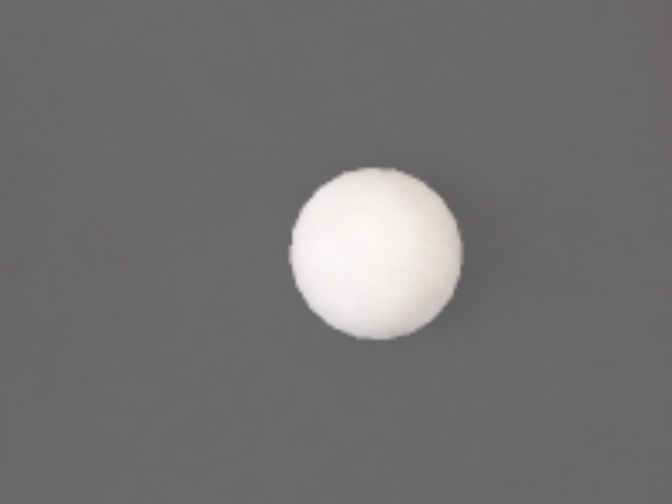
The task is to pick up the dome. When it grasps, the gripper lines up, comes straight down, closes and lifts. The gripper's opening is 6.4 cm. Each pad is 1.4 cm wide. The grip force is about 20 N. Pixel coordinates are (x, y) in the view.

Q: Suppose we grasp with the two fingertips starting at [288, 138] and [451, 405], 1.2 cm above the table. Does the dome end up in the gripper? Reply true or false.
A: false
